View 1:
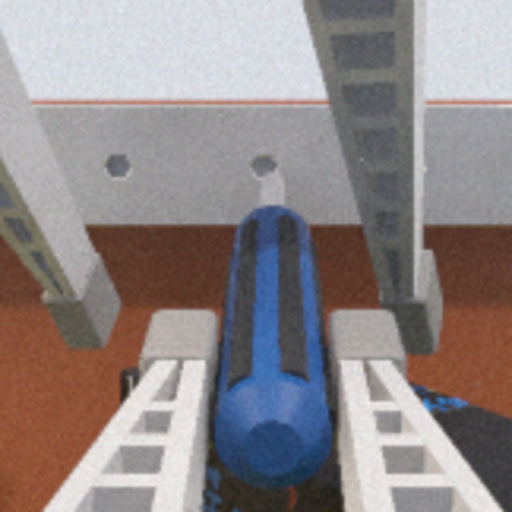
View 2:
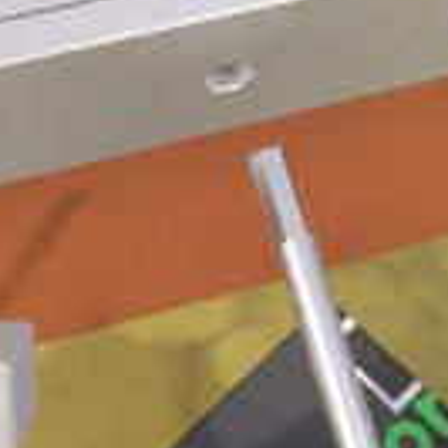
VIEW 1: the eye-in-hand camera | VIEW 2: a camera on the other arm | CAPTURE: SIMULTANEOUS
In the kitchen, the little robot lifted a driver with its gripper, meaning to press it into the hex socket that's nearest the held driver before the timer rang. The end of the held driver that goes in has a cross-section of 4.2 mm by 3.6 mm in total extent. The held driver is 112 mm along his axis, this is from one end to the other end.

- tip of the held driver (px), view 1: (273, 181)
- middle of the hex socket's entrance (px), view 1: (264, 167)
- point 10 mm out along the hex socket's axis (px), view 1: (264, 170)
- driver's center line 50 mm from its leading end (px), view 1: (273, 260)
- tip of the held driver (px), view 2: (267, 153)
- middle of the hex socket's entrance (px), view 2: (228, 77)
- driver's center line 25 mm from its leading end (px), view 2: (338, 383)
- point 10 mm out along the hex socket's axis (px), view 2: (256, 158)
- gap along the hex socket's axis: 8.7 mm
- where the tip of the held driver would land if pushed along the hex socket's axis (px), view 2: (243, 84)
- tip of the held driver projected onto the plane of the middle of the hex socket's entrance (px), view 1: (273, 178)

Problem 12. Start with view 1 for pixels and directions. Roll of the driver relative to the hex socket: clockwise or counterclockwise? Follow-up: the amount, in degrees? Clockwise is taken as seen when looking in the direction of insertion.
Can't tell exactly from this view: probably between 12.0 deg clockwise and 23.0 deg counterclockwise. A closer look or another angle would help.

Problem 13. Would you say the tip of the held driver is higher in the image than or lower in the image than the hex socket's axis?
lower

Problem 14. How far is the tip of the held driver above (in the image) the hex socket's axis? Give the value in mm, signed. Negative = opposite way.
-2.2

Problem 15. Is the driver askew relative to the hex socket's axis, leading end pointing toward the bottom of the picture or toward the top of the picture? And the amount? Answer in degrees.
up, 9.4 deg

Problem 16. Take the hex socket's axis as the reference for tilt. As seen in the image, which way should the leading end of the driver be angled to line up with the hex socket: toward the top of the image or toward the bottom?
bottom

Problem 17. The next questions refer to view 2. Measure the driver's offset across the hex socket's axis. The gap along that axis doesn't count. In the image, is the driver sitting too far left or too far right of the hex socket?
Right

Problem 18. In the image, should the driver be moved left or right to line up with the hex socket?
Left

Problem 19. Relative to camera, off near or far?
Far

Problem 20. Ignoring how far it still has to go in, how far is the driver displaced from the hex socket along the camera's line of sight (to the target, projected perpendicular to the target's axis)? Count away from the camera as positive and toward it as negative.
+2.5 mm
